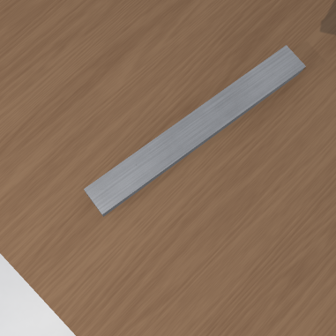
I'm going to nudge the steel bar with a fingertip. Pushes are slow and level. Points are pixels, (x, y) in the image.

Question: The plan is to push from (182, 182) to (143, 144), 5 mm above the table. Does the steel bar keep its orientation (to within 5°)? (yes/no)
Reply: no
